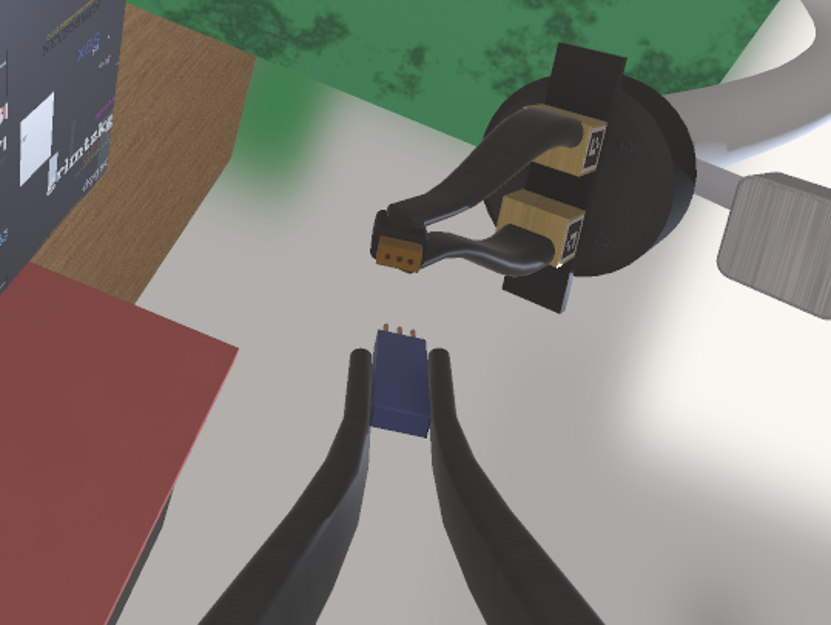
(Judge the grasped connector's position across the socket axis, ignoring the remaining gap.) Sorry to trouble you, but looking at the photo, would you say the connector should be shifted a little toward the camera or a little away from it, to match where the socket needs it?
toward

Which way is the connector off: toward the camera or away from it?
Away from the camera, 3.7 mm.

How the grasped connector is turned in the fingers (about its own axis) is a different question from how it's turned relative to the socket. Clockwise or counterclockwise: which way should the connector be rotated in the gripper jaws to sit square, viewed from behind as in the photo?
Counterclockwise
